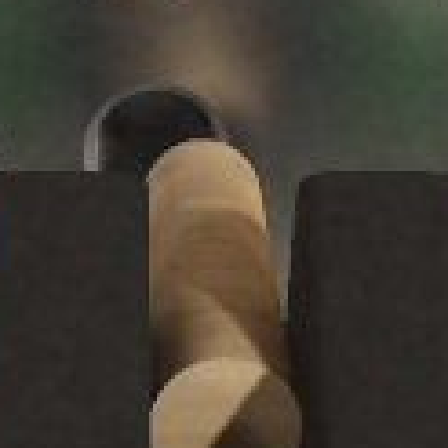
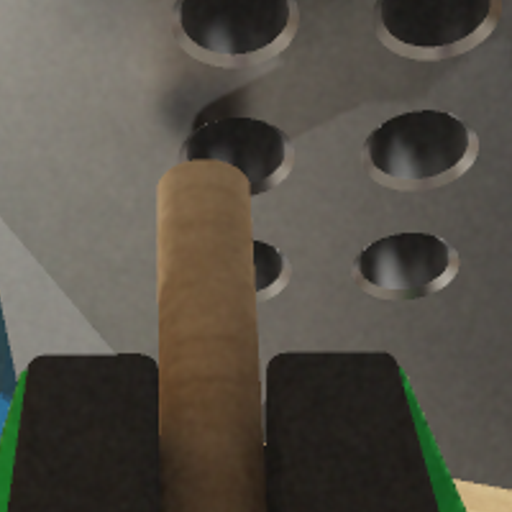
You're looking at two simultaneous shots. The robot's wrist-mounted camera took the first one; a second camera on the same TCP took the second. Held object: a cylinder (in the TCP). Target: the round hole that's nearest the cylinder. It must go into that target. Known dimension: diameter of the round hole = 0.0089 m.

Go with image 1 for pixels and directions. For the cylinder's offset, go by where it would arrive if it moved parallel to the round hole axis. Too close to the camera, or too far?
Too far.
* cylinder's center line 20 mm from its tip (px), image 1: [212, 296]
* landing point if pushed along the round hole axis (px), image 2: [202, 148]
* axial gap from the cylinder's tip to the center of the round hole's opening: 4.9 mm
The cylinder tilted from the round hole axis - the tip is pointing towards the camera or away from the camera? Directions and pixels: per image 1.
away
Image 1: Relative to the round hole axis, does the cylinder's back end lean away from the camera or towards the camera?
towards
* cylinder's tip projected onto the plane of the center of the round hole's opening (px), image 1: [199, 171]
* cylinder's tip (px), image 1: [201, 195]
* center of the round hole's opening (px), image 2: [236, 158]
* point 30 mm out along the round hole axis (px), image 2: [251, 444]
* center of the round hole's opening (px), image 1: [156, 153]
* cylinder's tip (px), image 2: [203, 189]
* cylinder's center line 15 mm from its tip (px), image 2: [208, 333]
